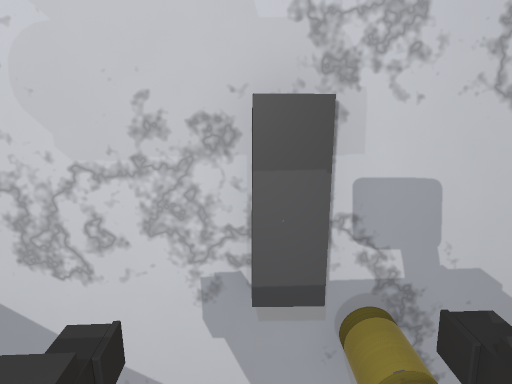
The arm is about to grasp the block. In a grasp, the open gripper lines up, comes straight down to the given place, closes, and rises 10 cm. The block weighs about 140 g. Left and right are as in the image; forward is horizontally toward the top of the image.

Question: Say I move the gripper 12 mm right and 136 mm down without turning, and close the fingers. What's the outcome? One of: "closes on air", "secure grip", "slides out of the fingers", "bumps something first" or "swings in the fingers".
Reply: secure grip
